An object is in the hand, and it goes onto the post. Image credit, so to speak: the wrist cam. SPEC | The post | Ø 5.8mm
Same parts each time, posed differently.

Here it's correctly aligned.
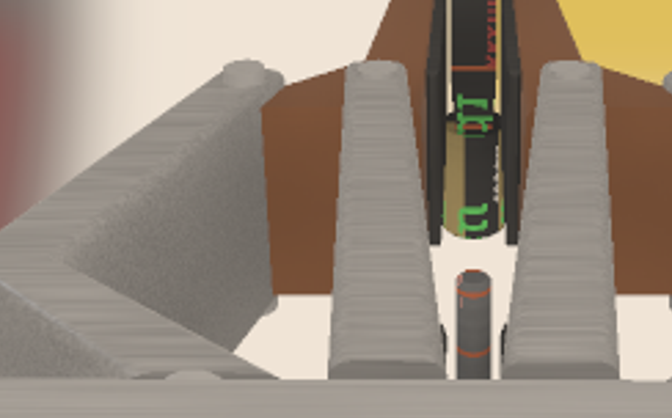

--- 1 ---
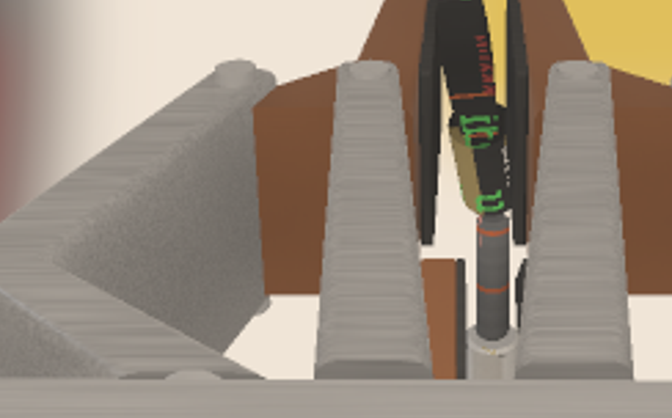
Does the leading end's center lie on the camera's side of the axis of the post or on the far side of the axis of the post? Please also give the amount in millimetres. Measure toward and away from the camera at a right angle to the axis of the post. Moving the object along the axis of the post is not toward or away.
camera's side, 1 mm

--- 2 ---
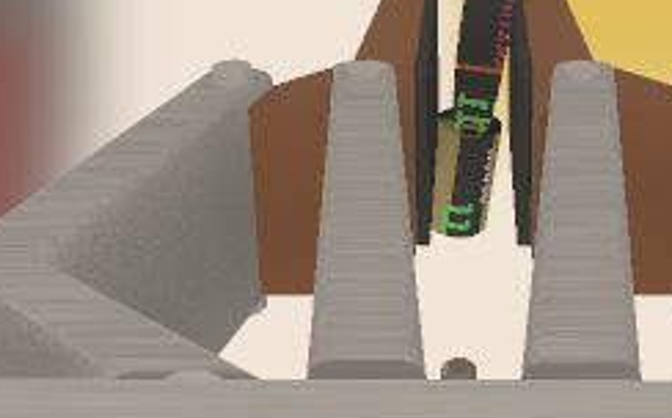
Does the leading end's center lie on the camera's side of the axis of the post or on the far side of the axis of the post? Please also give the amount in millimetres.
far side, 2 mm

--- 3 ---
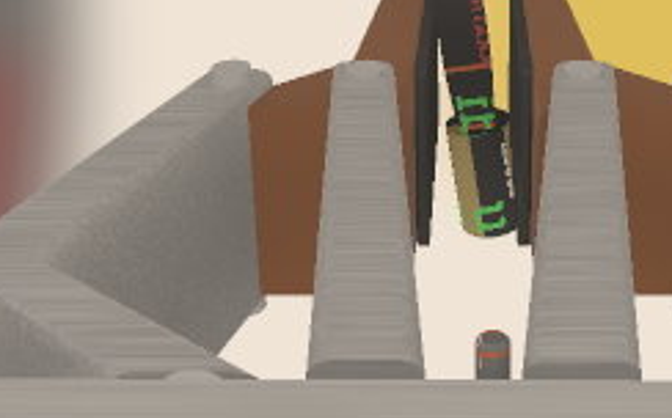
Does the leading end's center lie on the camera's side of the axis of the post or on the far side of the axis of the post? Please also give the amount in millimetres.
camera's side, 2 mm

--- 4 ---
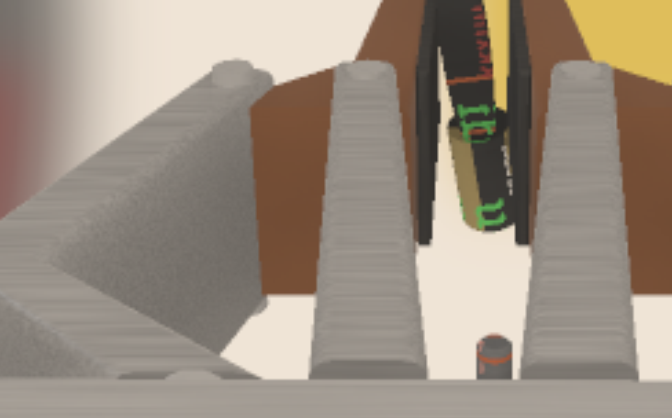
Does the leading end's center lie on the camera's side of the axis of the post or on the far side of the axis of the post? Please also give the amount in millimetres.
far side, 6 mm

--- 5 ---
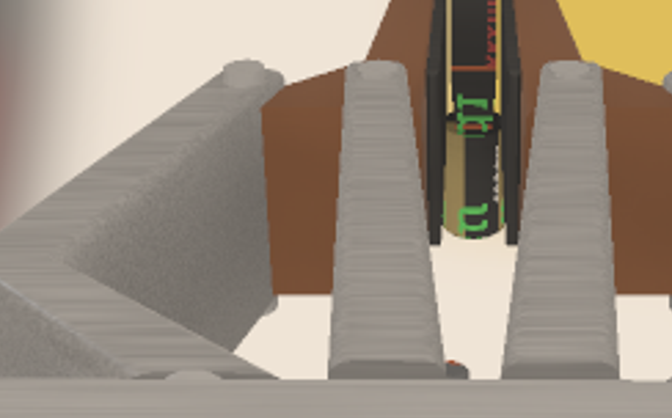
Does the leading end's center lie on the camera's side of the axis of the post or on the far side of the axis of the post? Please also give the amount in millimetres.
far side, 3 mm

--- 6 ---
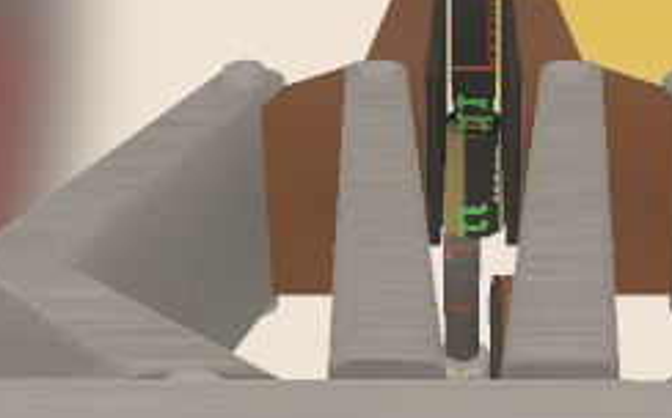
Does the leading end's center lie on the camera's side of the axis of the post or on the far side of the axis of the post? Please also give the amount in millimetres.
camera's side, 1 mm
